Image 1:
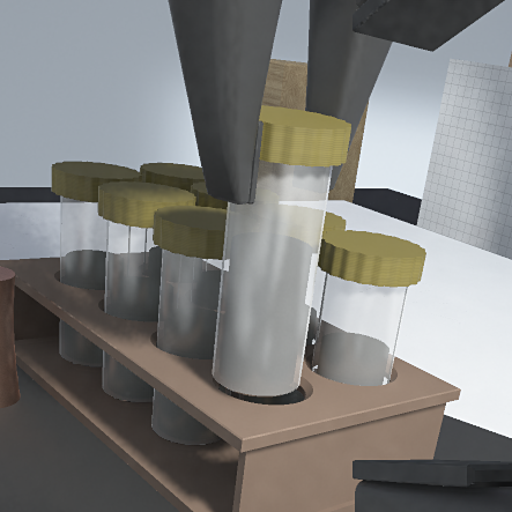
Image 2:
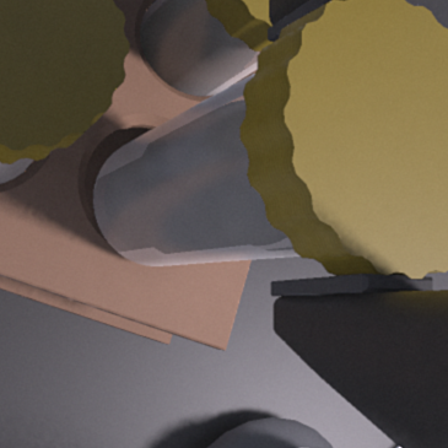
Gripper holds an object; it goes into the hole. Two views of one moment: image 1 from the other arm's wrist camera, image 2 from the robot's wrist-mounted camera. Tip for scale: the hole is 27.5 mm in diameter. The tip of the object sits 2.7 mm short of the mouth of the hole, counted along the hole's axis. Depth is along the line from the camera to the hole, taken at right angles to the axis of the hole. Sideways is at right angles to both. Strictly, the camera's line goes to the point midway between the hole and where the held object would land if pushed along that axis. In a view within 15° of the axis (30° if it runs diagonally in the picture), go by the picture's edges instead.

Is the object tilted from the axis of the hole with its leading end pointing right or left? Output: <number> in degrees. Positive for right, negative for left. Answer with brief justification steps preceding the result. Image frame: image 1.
Leading end at x=255, y=379
50 mm back along its center line: x=275, y=214
If it were straight, that would be at x=276, y=213
The difference has a component of 0.1 px left
At about 3.63 px/mm, that's 0.1 / 3.63 = 0.0 mm
Its back end leans asin(0.0 / 50) = 0° that way
Answer: 0

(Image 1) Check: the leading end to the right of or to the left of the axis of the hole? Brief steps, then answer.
Leading end at x=255, y=379, hole at x=263, y=383
Gap along the axis ≈ 2.7 mm
Pushed straight in, it lands at x=254, y=387
Its miss has a component of 7.6 px left
Scale that way ≈ 3.25 px/mm
Offset = 7.6 / 3.25 = 2.3 mm
Answer: left

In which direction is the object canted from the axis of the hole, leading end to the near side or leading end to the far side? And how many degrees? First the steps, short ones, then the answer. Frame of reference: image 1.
If it were straight, the object would be seen about 68° from end-on
It's seen about 65° from end-on
Its back end leans 68 - 65 = 3° to the near side, so its leading end points to the far side
Answer: far side, 3°

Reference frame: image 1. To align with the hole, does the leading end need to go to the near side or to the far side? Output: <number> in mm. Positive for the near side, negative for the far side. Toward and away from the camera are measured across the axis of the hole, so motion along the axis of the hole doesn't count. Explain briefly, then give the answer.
Image 1: leading end at x=255, y=379, hole at x=263, y=383
Image 2: leading end at x=153, y=202, hole at x=149, y=184
Let g be the gap along the axis, d the offset away from image 1's camera, and s the offset to the right in image 1
s ≈ -2.3 mm
In image 1 it looks 1.1 mm out along the axis: 0.92 g + 0.38 d = 1.1
In image 2 it looks 3.8 mm across the axis (down is positive): -1.0 d - 0.05 s = 3.8
Solving: g = 2.7 mm, d = -3.7 mm
Answer: -3.7
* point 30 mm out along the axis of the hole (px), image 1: x=275, y=289
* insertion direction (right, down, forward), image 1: [-0.13, 0.89, 0.45]
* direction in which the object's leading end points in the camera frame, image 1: [-0.13, 0.87, 0.48]
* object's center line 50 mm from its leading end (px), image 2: x=285, y=163
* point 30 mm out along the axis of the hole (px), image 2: x=209, y=153
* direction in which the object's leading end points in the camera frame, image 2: [-0.46, -0.04, 0.89]
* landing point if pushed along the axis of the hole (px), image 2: x=149, y=204
